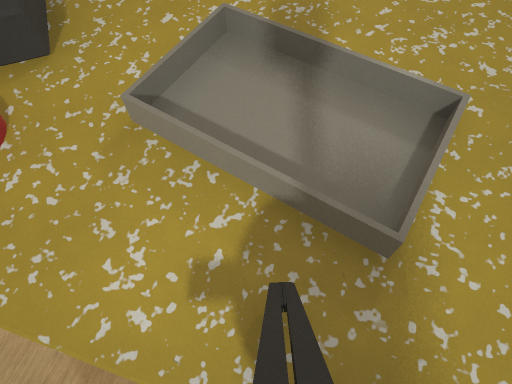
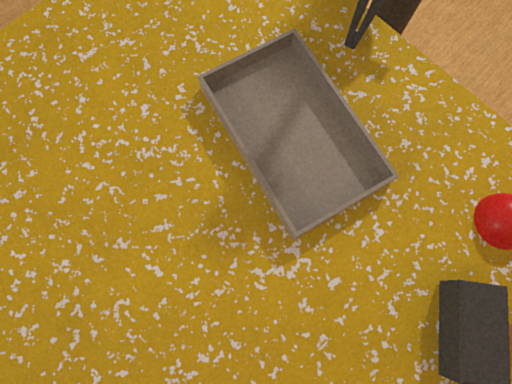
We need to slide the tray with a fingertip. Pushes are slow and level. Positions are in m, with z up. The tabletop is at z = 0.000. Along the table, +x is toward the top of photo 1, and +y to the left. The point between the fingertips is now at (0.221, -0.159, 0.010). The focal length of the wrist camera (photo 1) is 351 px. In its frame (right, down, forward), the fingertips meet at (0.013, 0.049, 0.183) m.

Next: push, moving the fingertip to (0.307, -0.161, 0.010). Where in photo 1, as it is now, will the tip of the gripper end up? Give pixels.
(279, 151)

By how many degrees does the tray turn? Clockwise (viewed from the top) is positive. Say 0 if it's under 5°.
0

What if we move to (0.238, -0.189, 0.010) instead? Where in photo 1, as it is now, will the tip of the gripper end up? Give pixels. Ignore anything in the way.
(335, 253)

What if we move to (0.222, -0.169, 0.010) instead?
(298, 282)

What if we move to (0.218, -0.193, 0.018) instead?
(350, 284)

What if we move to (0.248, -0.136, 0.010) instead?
(237, 236)
